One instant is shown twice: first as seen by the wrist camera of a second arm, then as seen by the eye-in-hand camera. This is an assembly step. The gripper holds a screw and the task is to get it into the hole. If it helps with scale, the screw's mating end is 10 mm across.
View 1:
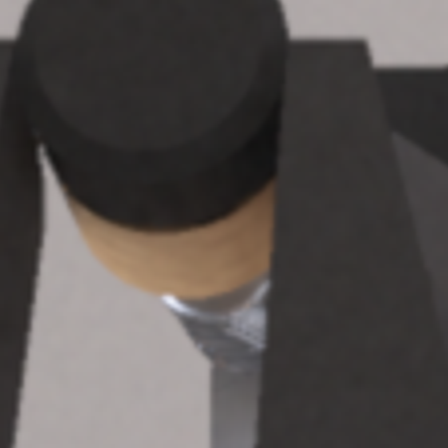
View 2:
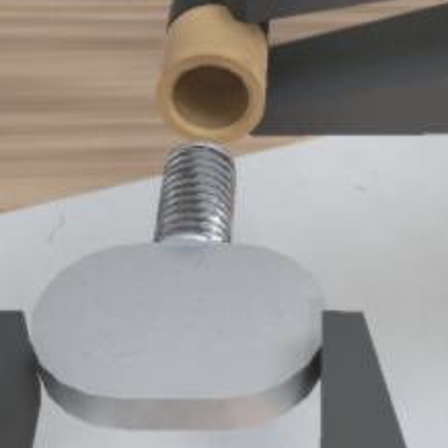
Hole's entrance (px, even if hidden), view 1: (191, 178)
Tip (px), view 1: (213, 247)
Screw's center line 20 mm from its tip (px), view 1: (257, 320)
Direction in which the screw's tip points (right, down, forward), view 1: [-0.08, -0.45, -0.89]
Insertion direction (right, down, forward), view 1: [0.00, -0.46, -0.89]
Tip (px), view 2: (201, 167)
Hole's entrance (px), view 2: (210, 100)
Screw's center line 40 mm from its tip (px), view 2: (173, 403)
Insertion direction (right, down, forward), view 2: [-0.01, -0.61, 0.79]
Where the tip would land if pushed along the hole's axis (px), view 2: (208, 100)
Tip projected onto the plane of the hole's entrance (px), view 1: (191, 175)
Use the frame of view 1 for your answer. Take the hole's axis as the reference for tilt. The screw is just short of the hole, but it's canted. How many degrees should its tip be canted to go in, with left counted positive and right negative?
-5°
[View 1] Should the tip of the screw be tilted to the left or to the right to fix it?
The tip should be tilted to the right.
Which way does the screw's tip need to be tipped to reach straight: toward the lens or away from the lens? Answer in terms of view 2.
Away from the lens, by 5°.
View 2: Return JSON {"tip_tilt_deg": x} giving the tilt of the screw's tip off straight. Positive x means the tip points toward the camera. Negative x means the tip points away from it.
{"tip_tilt_deg": 5}
